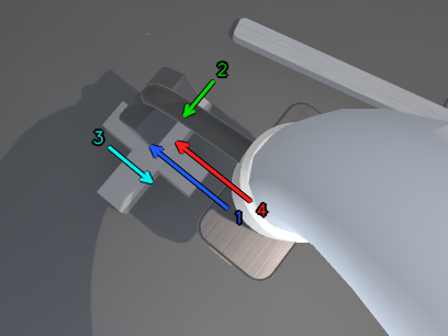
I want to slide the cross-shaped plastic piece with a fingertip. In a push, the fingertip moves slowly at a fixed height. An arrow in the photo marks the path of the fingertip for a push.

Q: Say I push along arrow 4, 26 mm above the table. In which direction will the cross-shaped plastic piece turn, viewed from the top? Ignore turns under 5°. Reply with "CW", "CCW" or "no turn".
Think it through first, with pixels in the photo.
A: The push goes from (249, 200) to (177, 143).
In the photo, it goes mostly left.
The center of mass is at (156, 150).
The push's line passes above the center of mass.
Pushing left, above the center of mass, turns it counterclockwise.
Answer: CCW
